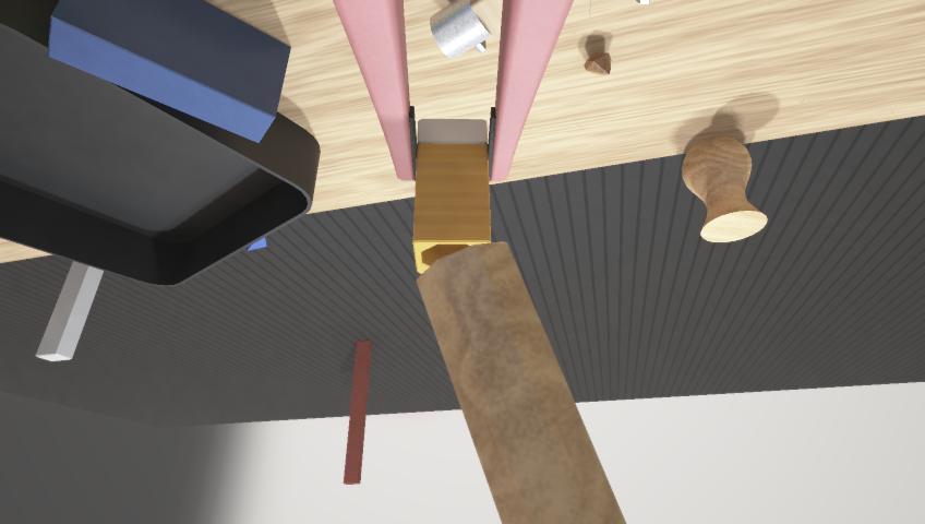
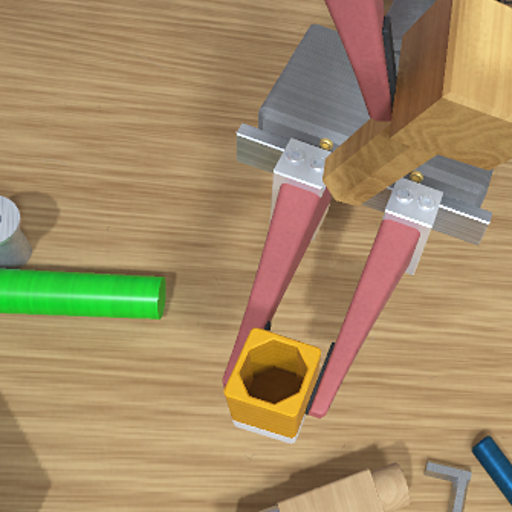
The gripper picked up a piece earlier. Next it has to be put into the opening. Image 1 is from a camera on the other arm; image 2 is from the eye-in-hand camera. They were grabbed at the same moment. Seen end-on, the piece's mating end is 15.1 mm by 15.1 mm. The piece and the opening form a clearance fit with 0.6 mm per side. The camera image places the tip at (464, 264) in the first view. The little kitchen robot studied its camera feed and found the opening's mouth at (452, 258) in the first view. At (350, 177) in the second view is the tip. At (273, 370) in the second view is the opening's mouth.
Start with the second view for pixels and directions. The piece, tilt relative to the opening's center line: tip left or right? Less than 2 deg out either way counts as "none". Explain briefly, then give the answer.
Tip at (350, 177)
50 mm back along its center line: (438, 110)
If it were straight, that would be at (369, 53)
The difference has a component of 72.9 px right
At about 4.85 px/mm, that's 72.9 / 4.85 = 15.0 mm
Its tail end leans asin(15.0 / 50) = 17° that way, so its tip points left
=> left

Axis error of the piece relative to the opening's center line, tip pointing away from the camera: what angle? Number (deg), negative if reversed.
+12

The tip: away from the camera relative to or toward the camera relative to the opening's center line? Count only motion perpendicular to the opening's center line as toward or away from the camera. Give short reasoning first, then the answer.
The second view: tip at (350, 177), opening at (273, 370)
The first view: tip at (464, 264), opening at (452, 258)
Let g be the gap along the axis, d the offset away from the second view's camera, and s the offset to the right in the second view
s ≈ 15.6 mm
In the second view it looks 48.9 mm out along the axis: 0.27 g + 0.95 d - 0.14 s = 48.9
In the first view it looks 0.9 mm out along the axis: 0.9 g - 0.42 d - 0.12 s = 0.9
Solving: g = 24.9 mm, d = 46.7 mm
=> away

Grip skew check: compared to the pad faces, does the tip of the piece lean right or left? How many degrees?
31 deg left

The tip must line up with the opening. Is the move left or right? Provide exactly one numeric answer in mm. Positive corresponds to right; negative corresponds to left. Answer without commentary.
-15.6

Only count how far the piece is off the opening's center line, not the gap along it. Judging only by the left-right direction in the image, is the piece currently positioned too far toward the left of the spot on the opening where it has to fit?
No
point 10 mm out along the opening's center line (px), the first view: (451, 293)
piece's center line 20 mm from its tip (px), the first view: (511, 386)
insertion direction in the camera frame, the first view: [-0.01, -0.90, 0.43]
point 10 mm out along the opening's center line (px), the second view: (273, 359)
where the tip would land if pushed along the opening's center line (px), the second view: (343, 220)
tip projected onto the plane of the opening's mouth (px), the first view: (463, 138)

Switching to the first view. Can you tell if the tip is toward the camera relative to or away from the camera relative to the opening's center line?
toward
